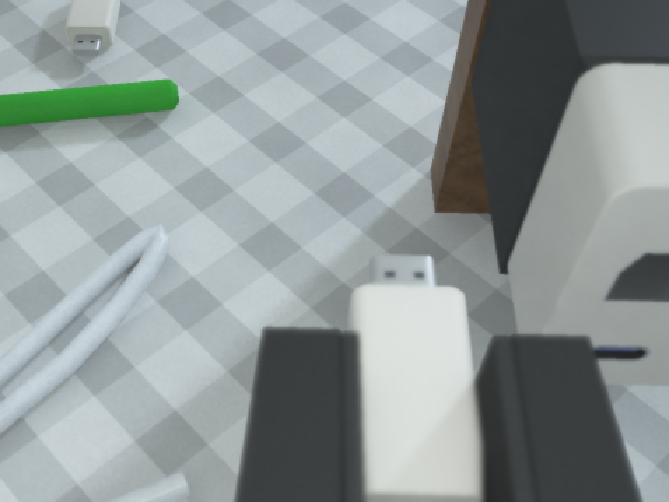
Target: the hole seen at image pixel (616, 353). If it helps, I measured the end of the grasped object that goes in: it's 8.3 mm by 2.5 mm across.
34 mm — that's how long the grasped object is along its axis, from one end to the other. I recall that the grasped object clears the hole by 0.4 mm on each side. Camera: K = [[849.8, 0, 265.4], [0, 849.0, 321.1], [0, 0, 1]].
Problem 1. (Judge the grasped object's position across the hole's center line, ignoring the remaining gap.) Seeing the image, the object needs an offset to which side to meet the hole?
The right

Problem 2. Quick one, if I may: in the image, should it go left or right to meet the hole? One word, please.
right

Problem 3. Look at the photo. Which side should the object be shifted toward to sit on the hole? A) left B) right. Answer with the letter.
B

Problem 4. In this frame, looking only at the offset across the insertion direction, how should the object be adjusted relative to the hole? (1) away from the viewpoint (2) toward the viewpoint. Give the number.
1

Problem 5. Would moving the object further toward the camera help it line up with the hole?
No
